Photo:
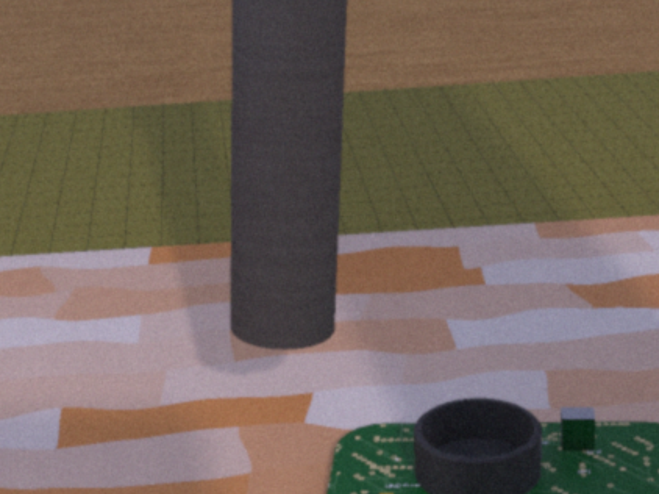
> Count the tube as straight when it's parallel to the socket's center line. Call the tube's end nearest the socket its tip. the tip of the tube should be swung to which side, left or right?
right

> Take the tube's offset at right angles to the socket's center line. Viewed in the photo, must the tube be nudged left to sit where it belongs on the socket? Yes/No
No

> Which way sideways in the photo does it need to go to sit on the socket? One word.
right

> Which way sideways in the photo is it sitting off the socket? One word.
left
